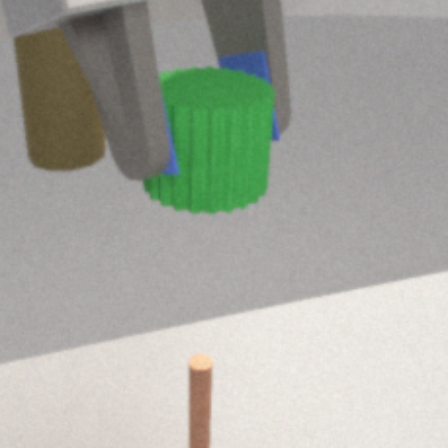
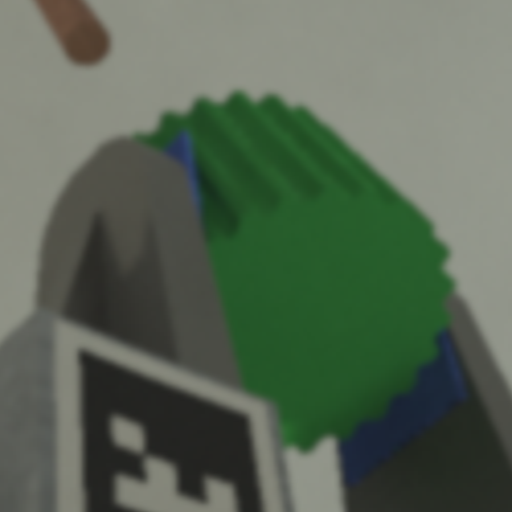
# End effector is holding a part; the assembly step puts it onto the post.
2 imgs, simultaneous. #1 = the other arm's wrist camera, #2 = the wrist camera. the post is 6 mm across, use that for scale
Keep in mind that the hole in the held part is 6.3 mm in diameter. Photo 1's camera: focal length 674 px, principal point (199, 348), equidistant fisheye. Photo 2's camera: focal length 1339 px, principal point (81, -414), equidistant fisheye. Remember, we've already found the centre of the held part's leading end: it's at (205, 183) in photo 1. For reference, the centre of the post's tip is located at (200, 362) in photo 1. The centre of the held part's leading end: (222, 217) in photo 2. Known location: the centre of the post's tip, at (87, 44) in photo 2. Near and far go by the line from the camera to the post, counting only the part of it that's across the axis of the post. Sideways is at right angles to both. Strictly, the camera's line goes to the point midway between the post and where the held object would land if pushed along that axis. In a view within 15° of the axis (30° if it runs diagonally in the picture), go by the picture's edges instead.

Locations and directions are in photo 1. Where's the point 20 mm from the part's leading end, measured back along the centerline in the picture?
(207, 91)
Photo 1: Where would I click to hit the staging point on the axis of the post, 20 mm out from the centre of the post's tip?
(202, 297)
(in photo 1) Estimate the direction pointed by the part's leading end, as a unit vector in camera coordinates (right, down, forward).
[-0.02, 0.75, 0.67]
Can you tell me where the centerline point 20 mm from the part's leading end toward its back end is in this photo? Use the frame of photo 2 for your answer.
(305, 324)
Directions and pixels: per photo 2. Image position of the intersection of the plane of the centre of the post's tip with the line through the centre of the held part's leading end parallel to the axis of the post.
(98, 38)
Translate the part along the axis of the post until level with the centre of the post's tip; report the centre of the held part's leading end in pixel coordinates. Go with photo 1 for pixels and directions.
(201, 366)
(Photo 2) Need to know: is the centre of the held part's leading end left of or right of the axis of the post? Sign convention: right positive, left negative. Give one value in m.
0.0015
